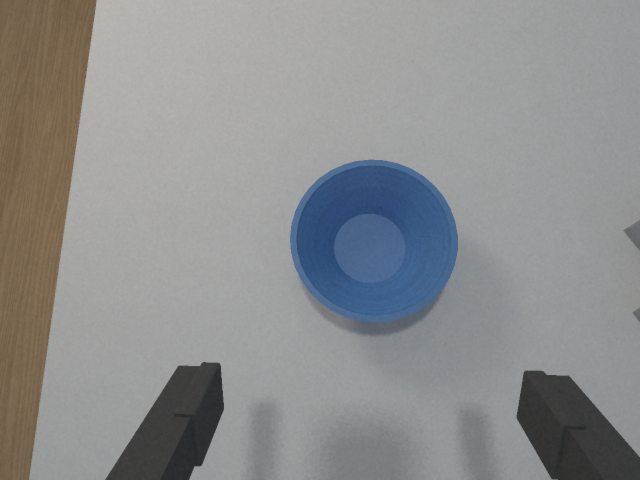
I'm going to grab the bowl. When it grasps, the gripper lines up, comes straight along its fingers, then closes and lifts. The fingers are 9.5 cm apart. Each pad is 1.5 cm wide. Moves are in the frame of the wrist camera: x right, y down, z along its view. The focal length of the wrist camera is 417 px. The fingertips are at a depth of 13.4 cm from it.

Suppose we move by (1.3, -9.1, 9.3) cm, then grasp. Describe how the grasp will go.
The fingers miss it, and close on air.

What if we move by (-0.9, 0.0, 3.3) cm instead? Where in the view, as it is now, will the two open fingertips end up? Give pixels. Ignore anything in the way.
(219, 357) and (456, 363)

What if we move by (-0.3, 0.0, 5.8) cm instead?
(245, 342) and (452, 347)

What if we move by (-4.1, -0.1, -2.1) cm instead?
(58, 407) and (403, 417)

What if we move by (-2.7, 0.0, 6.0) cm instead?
(195, 341) and (398, 346)

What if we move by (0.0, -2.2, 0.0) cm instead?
(222, 317) and (519, 323)
